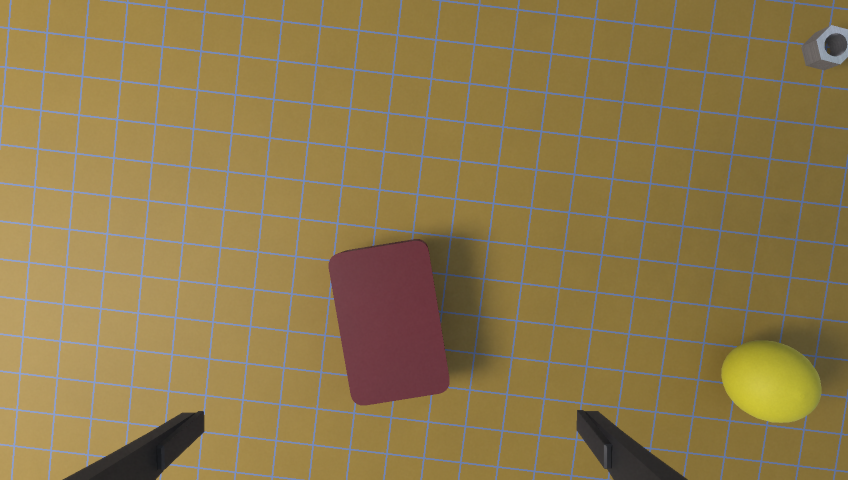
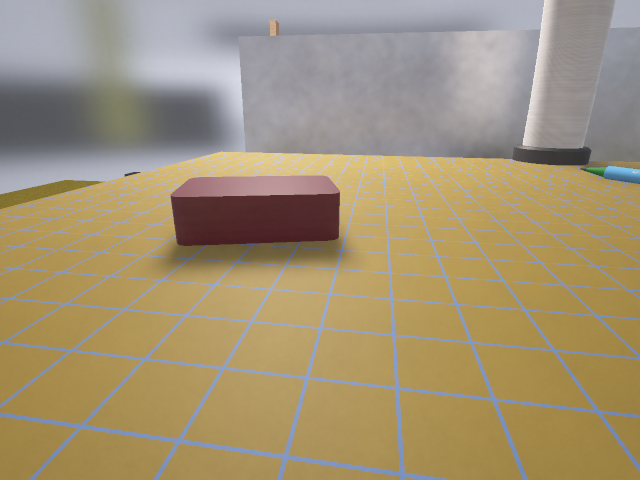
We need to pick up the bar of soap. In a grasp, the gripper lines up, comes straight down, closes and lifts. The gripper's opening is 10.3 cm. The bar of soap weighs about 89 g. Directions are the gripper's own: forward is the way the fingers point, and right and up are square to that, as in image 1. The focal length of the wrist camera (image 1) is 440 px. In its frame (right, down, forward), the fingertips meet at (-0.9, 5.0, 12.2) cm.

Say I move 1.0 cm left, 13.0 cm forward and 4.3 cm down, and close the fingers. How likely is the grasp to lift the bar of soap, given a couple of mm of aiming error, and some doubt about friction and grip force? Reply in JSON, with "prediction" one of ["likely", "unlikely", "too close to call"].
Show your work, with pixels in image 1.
Open fingertips: (302, 391) and (480, 390)
Their height above the table: 0.9 cm
Way in: clear.
The fingers overlap it by 1.6 cm from their tips.
They only catch its edge, so the first finger pushes it aside.
Answer: {"prediction": "unlikely"}
